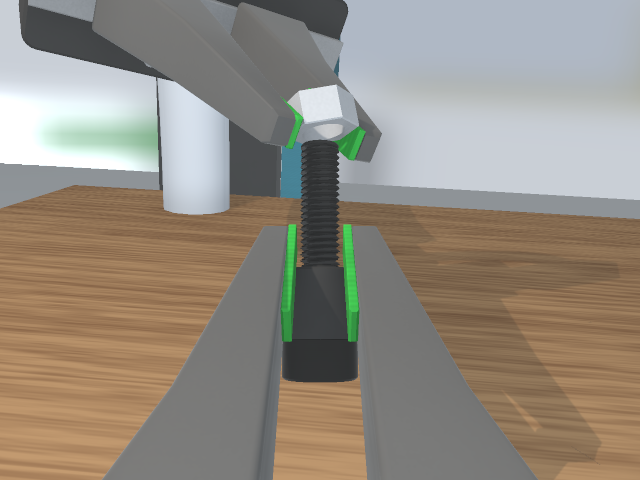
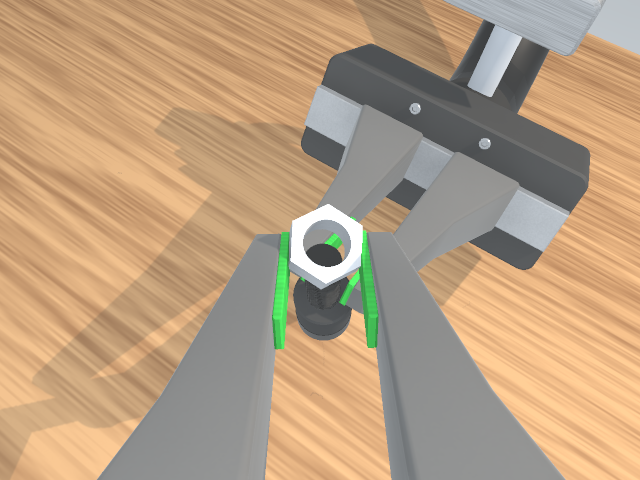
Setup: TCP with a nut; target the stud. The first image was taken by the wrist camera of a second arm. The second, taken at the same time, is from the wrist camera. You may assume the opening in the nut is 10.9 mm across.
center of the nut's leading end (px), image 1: (323, 132)
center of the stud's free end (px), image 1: (320, 145)
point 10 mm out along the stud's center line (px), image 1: (320, 107)
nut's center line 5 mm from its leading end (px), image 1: (320, 114)
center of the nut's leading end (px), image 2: (322, 251)
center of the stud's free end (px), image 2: (322, 261)
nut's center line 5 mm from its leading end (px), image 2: (325, 246)
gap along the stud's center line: 2.9 mm
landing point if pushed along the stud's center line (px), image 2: (322, 255)
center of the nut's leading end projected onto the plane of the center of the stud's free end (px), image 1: (323, 143)
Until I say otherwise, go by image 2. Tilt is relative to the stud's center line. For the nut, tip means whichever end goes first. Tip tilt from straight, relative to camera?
6.4° away from the camera.
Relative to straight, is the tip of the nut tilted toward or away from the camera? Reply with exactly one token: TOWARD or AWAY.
AWAY
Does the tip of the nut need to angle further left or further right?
Further right
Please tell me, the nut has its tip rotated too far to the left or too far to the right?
Too far to the left.
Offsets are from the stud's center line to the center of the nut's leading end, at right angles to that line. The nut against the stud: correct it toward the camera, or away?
toward the camera
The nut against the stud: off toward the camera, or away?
away
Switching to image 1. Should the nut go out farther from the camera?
Yes
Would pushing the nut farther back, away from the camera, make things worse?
No
